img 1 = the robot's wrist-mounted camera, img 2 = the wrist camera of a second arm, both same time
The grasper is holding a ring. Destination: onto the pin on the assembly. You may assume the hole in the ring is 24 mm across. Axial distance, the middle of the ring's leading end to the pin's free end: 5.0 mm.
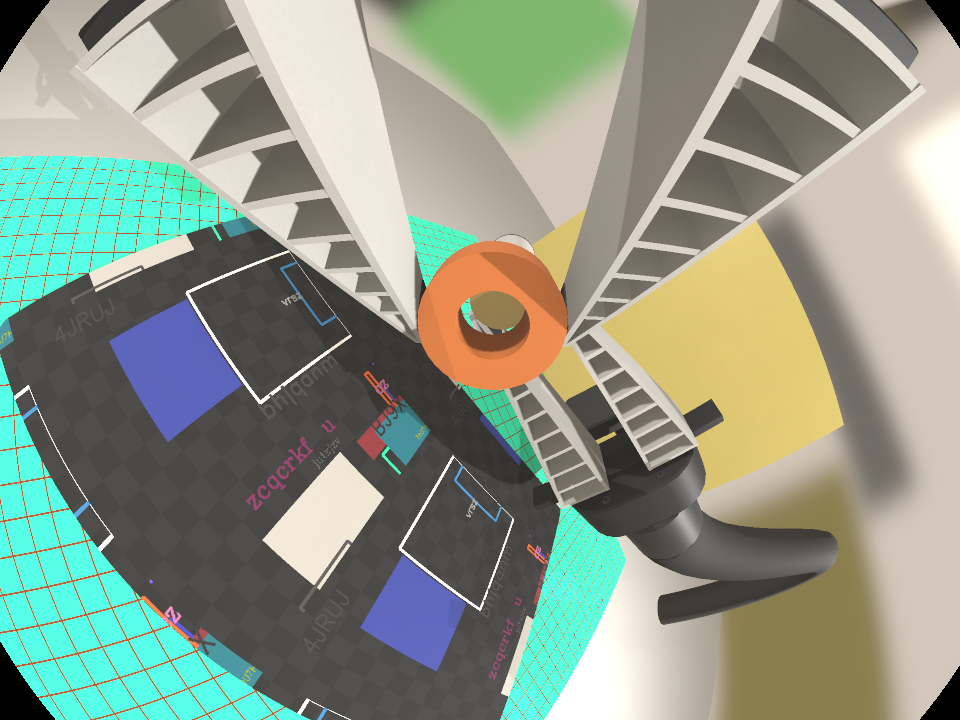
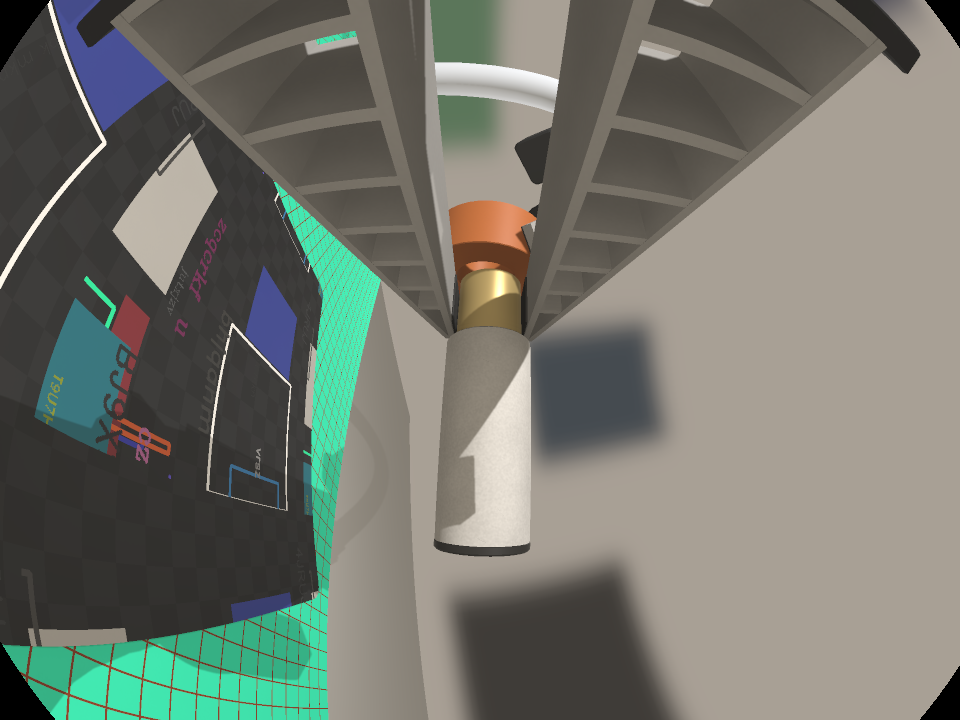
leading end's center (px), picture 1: [492, 305]
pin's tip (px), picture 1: [500, 301]
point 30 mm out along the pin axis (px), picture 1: [492, 330]
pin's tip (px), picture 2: [490, 286]
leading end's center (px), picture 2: [486, 278]
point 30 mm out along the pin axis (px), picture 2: [492, 231]
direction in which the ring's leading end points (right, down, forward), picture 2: [-0.08, 0.95, -0.32]
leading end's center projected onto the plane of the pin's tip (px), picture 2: [485, 288]
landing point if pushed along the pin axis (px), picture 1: [494, 301]

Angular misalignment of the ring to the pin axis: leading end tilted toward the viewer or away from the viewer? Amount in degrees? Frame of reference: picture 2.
5° away

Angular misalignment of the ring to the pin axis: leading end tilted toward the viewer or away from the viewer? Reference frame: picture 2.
away

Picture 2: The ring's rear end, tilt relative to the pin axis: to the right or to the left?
right

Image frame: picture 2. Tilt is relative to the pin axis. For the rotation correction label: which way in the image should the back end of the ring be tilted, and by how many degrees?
Left, 3°

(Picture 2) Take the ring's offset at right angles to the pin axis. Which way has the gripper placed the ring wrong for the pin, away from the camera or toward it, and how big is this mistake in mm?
Away from the camera, 1 mm.
